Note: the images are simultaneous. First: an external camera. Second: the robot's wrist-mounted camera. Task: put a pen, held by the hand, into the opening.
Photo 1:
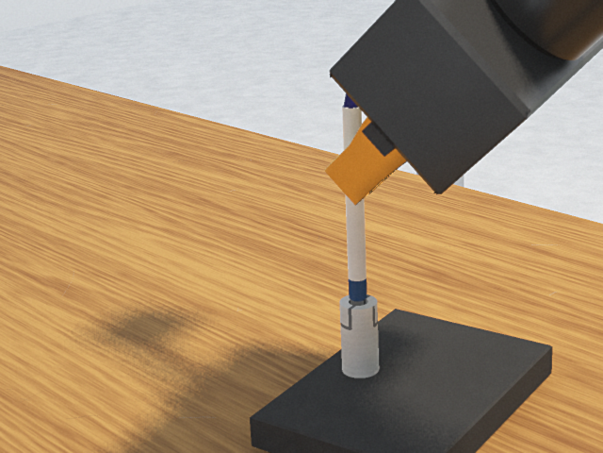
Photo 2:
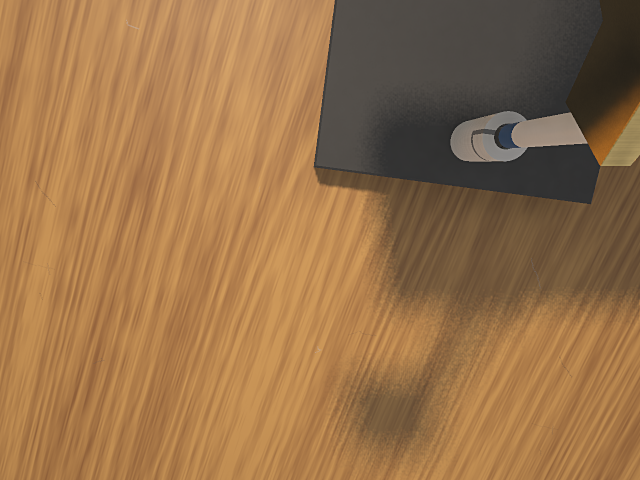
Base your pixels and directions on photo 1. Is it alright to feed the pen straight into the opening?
Yes. It's lined up and straight, so push it straight in.
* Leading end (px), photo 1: [358, 298]
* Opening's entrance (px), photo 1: [358, 301]
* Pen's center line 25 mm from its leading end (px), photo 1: [356, 246]
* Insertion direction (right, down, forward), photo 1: [0.05, 0.93, 0.36]
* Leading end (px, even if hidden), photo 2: [509, 136]
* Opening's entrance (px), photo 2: [506, 136]
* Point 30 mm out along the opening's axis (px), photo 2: [556, 130]
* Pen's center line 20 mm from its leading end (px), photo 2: [540, 132]
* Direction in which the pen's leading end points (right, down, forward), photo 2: [-0.02, -0.19, 0.98]
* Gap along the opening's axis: 1.5 mm
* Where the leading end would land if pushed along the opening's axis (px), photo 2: [507, 136]
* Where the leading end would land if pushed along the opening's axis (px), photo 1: [358, 301]
